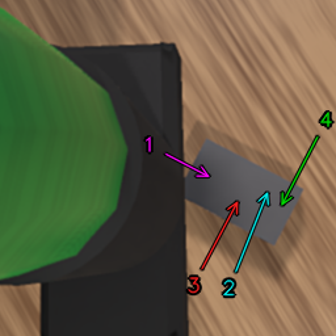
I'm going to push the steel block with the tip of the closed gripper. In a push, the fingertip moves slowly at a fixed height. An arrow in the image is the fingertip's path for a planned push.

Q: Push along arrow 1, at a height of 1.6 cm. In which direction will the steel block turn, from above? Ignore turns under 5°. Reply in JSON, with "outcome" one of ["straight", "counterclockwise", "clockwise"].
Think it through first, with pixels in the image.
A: The push goes from (165, 153) to (208, 176).
In the image, it goes mostly right.
The center of mass is at (240, 193).
The push's line passes through the center of mass.
Pushing right, through the center of mass, slides it with almost no turn.
Answer: {"outcome": "straight"}
